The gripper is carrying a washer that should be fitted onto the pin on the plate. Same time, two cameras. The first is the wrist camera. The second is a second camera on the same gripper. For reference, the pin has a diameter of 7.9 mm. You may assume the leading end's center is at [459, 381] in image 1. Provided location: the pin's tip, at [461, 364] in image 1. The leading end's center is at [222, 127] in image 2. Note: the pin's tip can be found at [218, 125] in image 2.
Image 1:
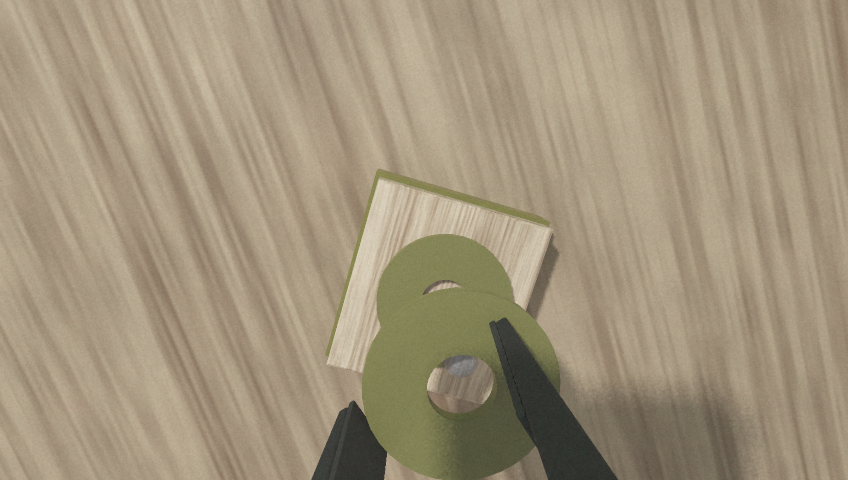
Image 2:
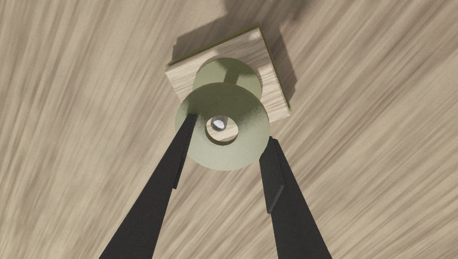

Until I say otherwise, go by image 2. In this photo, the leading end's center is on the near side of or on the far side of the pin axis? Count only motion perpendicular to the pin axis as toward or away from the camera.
Near side

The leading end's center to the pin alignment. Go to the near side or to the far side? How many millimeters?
Far side, 1 mm

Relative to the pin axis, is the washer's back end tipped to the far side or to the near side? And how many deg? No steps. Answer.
Far side, 1°

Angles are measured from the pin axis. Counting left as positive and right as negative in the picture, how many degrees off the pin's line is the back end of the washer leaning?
2°

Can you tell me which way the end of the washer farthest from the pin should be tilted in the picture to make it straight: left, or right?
Right
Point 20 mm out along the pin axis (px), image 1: [473, 406]
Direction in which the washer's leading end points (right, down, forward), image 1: [-0.06, -0.14, 0.99]
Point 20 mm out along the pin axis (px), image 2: [213, 145]
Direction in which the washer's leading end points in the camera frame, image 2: [0.11, -0.44, 0.89]
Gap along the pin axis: 4 mm
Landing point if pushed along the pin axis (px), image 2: [223, 123]
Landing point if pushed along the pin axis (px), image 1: [458, 374]
